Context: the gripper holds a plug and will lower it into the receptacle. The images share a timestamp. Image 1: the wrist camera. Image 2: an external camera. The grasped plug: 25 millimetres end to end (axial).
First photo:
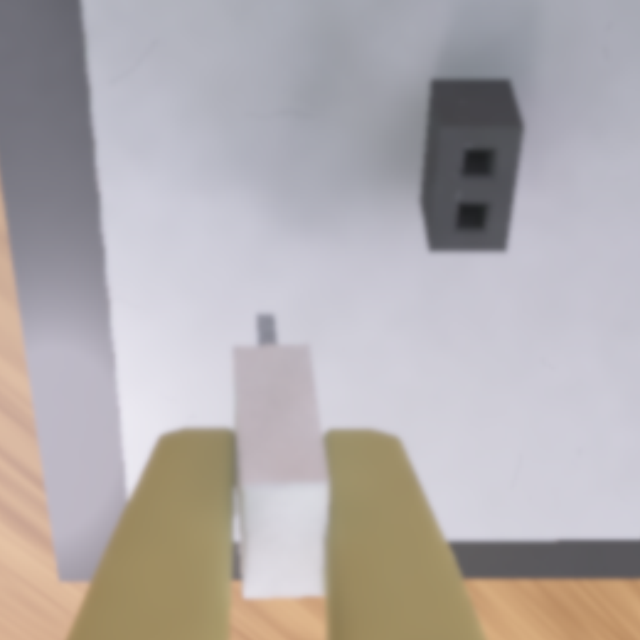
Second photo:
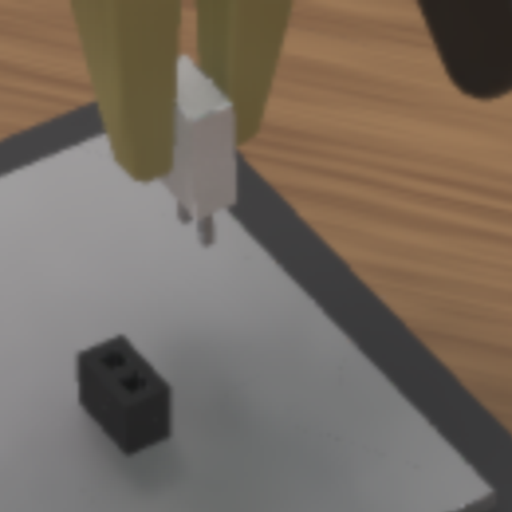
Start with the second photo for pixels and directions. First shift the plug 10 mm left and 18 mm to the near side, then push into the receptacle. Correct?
No. Tilt the plug's rear end 3 degrees to the far side, pivoting on its leading end. Then make that move, and push it straight in.
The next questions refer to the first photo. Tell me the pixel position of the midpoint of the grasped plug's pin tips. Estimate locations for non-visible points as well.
[265, 346]
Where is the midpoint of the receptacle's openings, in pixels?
[475, 191]
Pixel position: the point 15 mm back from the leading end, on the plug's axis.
[276, 456]
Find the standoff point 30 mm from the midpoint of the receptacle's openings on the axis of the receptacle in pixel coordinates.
[527, 415]
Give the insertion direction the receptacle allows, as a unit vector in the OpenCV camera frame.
[-0.01, -0.68, 0.73]
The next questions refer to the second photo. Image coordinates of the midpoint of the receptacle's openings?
[123, 370]
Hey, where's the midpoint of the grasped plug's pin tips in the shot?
[196, 230]
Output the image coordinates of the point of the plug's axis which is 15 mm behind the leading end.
[191, 145]
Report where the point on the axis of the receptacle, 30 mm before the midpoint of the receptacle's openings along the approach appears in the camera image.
[118, 192]
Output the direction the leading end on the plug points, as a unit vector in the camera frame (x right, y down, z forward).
[0.03, 0.61, 0.79]
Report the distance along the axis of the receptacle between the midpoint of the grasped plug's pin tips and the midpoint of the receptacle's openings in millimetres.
7 mm
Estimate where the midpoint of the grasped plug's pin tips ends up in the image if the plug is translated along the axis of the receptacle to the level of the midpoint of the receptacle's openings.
[196, 272]
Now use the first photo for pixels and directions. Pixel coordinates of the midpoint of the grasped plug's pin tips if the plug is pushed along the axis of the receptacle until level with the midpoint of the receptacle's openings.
[264, 299]
